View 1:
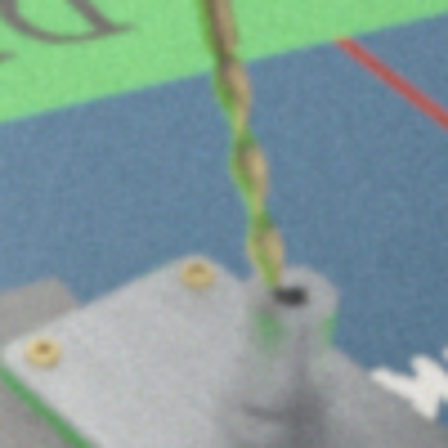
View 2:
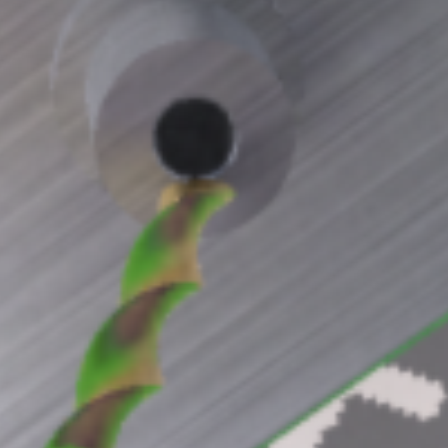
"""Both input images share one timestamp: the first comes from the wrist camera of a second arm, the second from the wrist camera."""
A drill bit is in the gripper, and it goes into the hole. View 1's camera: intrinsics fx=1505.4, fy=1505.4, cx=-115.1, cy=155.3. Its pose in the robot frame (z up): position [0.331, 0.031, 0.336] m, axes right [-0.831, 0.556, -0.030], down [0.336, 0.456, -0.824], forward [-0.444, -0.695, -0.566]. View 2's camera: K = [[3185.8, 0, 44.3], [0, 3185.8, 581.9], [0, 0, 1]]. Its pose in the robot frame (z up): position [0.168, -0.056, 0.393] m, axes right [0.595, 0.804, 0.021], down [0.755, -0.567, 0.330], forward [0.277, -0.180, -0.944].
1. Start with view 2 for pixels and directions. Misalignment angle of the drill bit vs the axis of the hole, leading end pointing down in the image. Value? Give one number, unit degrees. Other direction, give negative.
-14
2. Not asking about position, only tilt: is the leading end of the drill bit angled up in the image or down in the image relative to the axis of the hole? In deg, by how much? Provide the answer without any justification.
Up, 14 degrees
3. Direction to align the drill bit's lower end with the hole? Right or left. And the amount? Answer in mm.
0 mm
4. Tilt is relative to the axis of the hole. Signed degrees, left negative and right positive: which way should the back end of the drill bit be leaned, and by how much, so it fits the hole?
+14°
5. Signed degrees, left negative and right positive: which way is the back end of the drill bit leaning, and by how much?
-14°
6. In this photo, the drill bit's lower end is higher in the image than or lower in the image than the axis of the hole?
Lower
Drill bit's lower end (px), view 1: x=271, y=280
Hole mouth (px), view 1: x=291, y=293
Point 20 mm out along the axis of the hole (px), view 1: x=311, y=168
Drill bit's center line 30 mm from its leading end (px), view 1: x=226, y=65
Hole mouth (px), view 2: x=195, y=139
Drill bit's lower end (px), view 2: x=197, y=195
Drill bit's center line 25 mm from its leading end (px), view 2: x=107, y=410
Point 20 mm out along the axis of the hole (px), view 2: x=220, y=214
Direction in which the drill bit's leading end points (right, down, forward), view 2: [0.23, -0.55, 0.81]
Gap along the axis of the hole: 2 mm
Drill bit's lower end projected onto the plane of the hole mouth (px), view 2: x=195, y=186
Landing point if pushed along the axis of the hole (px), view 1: x=269, y=294
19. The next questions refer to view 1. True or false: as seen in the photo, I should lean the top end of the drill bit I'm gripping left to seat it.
False
